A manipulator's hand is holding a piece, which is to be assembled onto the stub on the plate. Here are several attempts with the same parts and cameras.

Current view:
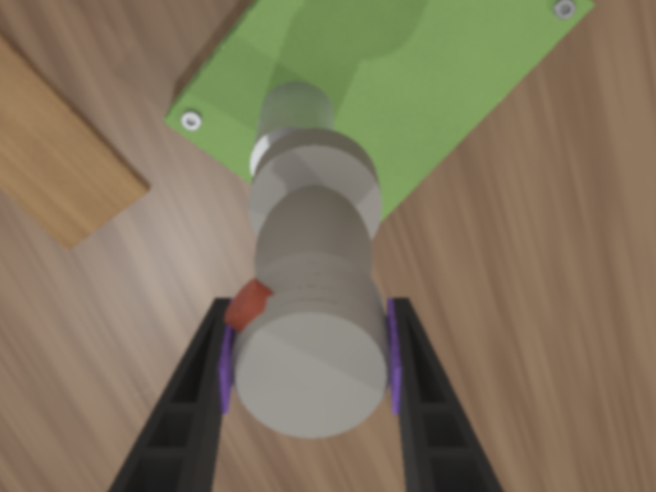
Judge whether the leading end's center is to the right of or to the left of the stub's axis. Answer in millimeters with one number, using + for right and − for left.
+5.3
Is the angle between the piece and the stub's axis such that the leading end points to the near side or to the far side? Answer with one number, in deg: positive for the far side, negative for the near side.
+4

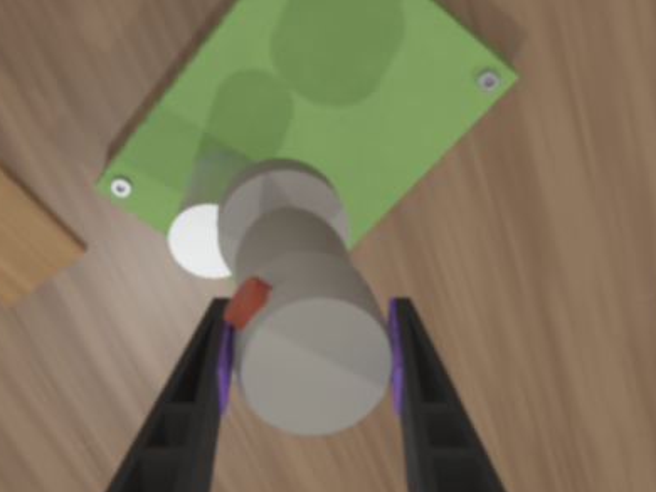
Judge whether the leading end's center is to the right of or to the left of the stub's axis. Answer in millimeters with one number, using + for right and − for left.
+13.9
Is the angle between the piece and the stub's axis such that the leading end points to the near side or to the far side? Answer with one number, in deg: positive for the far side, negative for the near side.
+12

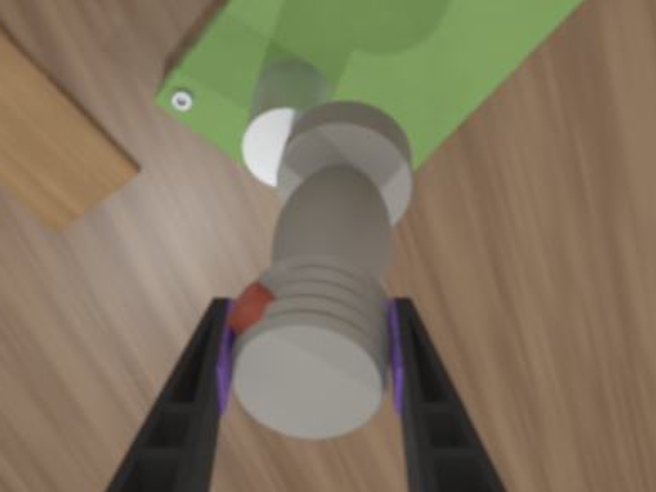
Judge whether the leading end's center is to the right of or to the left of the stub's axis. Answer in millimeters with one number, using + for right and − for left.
+13.1
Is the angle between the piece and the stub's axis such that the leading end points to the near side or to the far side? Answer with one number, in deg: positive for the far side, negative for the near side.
-1

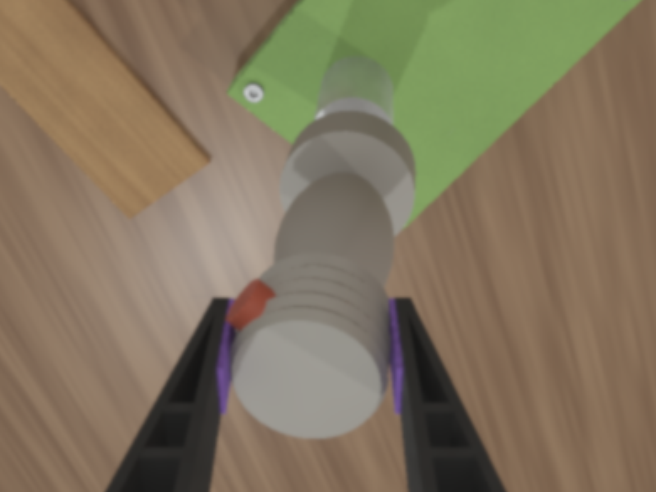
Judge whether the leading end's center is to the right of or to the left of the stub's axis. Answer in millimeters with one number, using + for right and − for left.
+0.4
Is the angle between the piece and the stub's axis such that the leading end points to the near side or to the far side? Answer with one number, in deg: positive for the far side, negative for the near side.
0

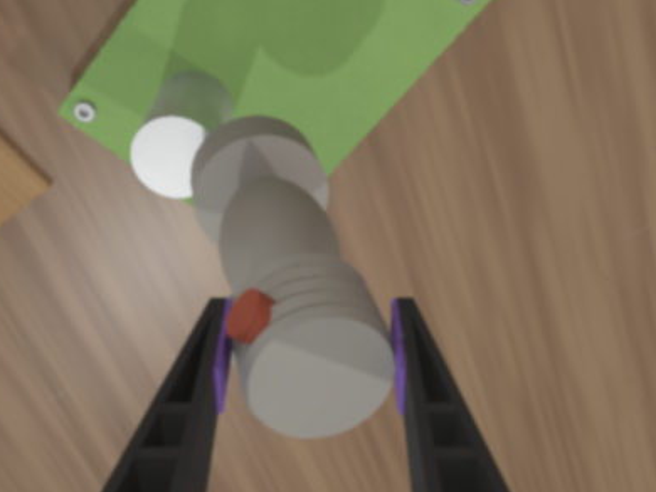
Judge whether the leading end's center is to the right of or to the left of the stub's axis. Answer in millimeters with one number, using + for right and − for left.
+17.1
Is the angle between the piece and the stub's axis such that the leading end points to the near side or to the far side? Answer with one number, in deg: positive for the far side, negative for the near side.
+4

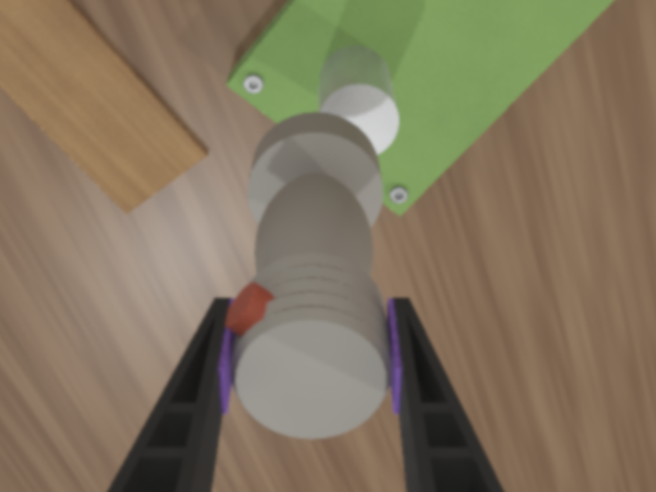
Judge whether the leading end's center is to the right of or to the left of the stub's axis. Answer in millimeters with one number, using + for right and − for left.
-10.0
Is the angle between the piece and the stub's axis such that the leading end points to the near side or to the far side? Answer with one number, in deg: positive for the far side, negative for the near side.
0

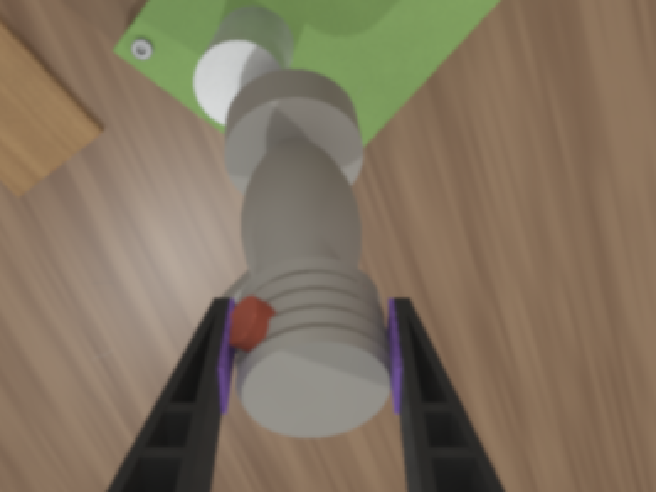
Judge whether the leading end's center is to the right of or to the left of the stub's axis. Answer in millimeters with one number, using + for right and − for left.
+12.6
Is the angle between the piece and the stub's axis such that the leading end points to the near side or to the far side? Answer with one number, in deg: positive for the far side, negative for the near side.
-10
